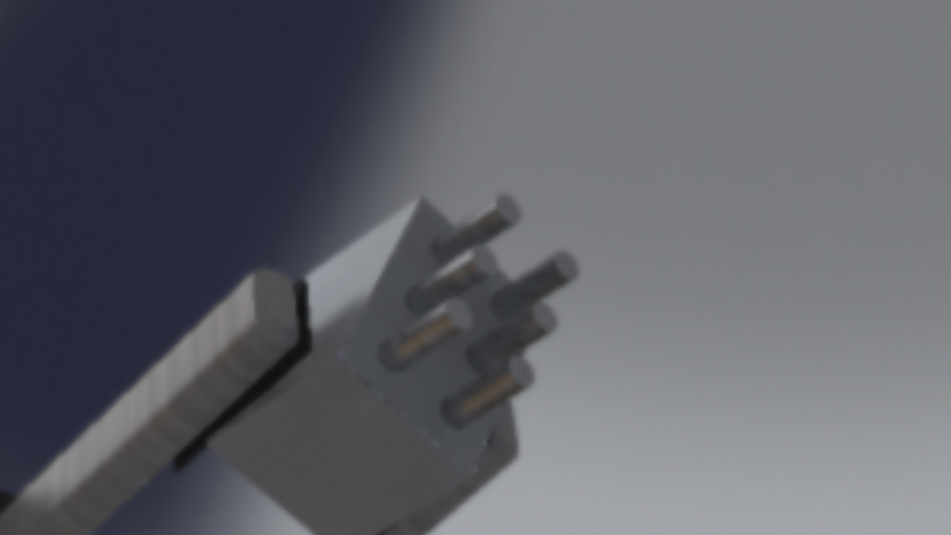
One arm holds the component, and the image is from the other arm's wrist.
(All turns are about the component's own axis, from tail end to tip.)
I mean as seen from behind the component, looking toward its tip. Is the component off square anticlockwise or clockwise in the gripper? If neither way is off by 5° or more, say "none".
anticlockwise
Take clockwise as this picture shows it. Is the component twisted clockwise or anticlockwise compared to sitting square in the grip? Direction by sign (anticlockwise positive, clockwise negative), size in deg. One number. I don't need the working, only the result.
-19
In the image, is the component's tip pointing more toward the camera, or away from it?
toward
